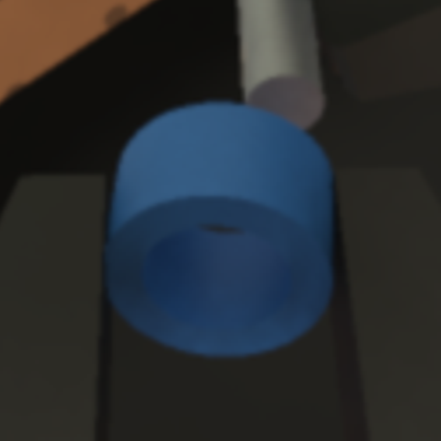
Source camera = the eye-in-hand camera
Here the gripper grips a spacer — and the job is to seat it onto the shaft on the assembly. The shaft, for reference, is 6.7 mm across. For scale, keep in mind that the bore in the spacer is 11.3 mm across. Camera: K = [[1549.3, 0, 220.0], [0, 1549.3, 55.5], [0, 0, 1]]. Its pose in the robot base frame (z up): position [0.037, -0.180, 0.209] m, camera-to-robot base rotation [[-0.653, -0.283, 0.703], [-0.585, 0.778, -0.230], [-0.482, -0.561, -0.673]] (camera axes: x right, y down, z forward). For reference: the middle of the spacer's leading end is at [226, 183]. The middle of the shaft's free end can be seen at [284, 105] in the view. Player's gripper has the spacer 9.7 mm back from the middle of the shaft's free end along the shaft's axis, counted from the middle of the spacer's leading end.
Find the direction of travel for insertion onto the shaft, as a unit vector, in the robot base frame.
[0.74, -0.65, -0.16]

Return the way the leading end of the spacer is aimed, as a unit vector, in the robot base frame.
[0.68, -0.70, -0.21]

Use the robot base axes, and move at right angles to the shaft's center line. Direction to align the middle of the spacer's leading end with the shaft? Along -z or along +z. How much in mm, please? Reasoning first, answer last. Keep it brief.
Move right ≈ 5.3 mm, along [-0.64, -0.63, -0.43]
Move farther from the camera ≈ 0.6 mm, along [0.18, 0.42, -0.89]
z: 5.3 × -0.43 + 0.6 × -0.89 = -2.8 mm
Answer: -z, 2.8 mm

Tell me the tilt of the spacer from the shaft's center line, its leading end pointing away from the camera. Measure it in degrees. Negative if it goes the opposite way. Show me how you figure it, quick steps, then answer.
If it were straight, the spacer would be seen about 44° from end-on
It's seen about 43° from end-on
Its back end leans 44 - 43 = 1° closer to the camera, so its leading end points farther from the camera
Answer: 1

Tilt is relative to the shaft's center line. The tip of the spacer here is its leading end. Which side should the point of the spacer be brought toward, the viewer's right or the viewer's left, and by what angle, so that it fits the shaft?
The viewer's left, 6°

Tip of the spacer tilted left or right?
Right
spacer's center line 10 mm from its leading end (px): [217, 274]
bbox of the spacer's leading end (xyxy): [119, 101, 333, 258]
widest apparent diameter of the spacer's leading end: 215 px
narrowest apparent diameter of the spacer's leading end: 156 px
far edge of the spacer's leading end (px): [232, 258]
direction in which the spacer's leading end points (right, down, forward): [0.07, -0.62, 0.78]
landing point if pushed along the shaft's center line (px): [222, 104]
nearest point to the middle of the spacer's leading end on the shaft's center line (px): [291, 183]
